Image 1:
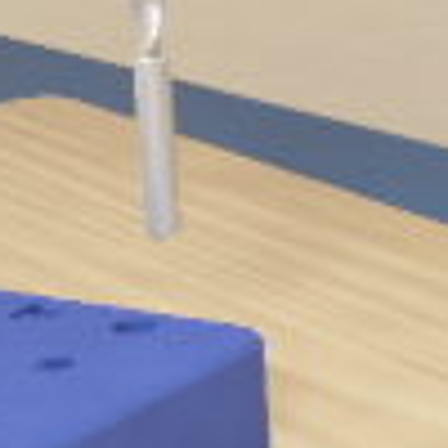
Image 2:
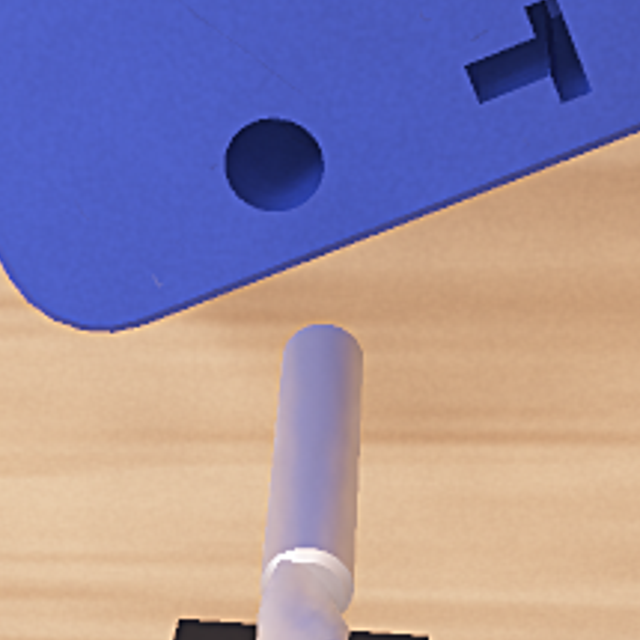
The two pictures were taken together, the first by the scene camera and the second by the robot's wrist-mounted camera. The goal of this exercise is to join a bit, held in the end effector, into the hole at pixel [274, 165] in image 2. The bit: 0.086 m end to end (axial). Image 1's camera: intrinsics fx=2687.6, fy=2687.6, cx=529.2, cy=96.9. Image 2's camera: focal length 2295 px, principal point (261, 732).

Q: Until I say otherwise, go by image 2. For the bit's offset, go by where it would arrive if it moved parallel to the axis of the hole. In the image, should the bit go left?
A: Yes
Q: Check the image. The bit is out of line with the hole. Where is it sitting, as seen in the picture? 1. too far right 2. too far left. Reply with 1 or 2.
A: 1
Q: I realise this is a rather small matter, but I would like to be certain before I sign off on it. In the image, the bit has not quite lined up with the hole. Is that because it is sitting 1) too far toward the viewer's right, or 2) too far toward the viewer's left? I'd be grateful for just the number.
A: 1
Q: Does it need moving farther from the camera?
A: No.
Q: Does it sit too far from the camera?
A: Yes.
